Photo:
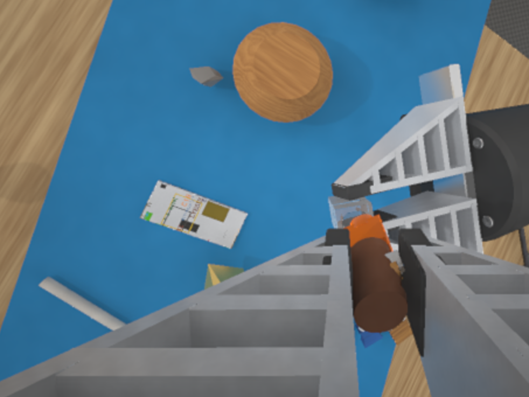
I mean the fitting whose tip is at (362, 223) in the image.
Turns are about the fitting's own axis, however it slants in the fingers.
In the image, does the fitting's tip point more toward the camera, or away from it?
away
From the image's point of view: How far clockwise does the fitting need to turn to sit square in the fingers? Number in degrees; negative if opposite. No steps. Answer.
+22
